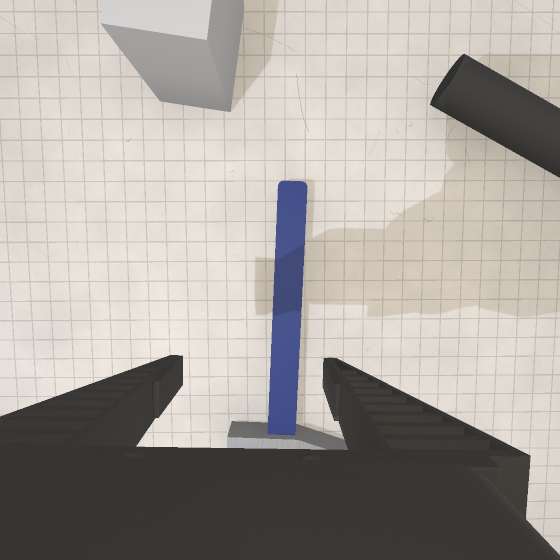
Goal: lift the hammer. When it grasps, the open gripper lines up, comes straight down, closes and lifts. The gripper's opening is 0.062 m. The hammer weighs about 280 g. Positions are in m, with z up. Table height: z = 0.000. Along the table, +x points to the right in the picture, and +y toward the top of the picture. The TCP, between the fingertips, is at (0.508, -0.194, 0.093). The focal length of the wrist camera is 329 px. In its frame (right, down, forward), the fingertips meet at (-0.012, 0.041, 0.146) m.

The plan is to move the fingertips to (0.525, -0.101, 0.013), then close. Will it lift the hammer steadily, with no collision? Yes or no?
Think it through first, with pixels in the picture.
Open fingertips: (239, 191) and (332, 193)
Their height above the table: 0.013 m
Way in: clear.
The fingers overlap it by 0.004 m from their tips.
Width at the pads: 0.019 m
Once gripped, the pads press on it head-on.
Weight: about 280 g
Center of mass: (277, 429), 0.165 m horizontally from the middle of where it's gripped
That's more twist than the pads can resist.
Answer: No
